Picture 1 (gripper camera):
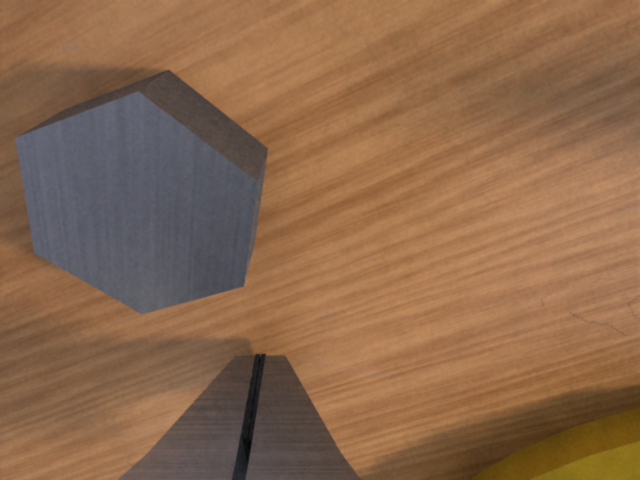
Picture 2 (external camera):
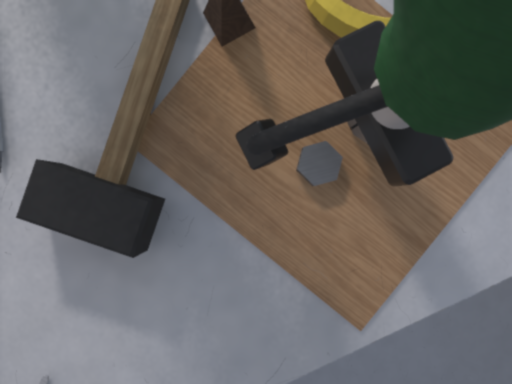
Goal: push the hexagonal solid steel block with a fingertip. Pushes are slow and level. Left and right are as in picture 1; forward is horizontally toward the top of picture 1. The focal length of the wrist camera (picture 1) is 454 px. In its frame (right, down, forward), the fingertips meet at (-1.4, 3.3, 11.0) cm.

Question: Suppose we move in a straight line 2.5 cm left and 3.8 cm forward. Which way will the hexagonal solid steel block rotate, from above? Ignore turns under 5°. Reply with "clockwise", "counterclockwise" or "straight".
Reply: clockwise

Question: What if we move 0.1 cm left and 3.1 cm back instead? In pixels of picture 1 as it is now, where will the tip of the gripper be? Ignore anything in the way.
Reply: (266, 451)

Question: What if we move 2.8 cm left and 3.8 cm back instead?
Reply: (174, 466)
